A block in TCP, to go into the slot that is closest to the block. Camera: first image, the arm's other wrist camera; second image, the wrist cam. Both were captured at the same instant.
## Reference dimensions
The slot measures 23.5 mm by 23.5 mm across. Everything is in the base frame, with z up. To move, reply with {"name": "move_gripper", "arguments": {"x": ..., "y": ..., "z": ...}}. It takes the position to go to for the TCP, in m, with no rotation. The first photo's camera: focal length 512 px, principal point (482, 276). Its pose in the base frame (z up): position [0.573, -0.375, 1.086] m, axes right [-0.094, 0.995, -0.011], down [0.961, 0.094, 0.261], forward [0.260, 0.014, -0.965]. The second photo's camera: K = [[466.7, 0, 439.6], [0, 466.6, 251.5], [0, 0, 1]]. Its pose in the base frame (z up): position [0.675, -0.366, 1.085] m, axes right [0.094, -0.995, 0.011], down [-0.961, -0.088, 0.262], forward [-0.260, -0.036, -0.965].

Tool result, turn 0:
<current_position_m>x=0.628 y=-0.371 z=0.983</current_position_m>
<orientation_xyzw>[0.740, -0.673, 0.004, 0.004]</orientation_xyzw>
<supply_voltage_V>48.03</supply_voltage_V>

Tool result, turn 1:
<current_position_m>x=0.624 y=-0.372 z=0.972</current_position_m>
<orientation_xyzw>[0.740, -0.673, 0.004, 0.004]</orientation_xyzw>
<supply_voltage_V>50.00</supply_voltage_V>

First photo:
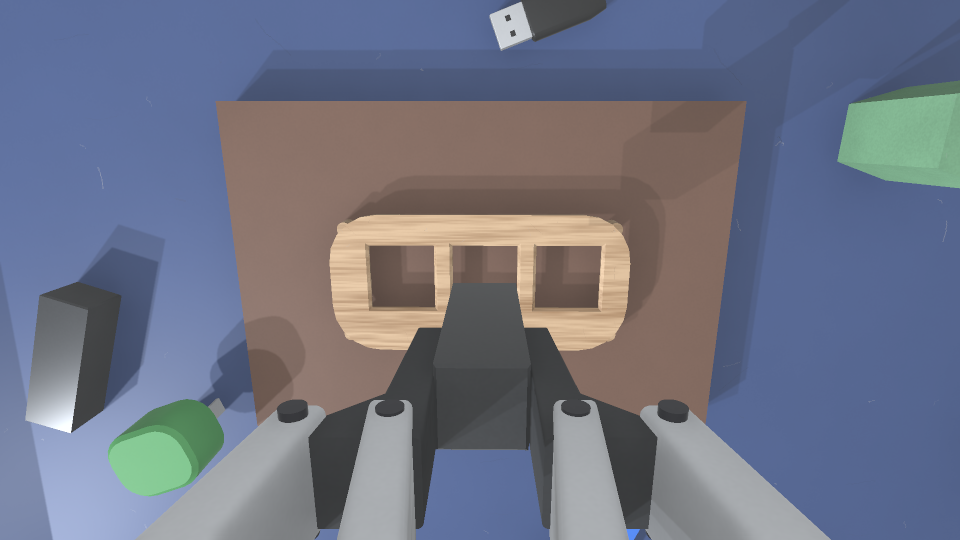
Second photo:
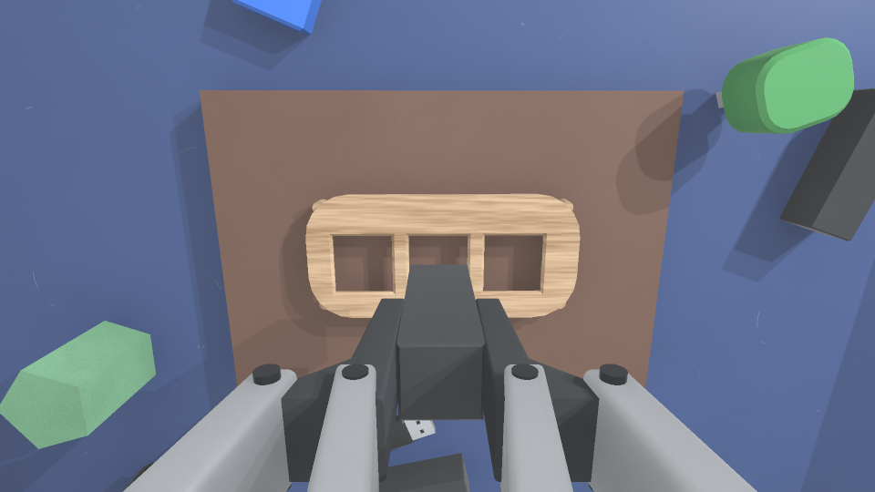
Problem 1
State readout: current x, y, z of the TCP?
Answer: x=0.624 y=-0.372 z=0.972
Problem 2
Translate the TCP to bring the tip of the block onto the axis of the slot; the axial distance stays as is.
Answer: {"name": "move_gripper", "arguments": {"x": 0.623, "y": -0.372, "z": 0.972}}
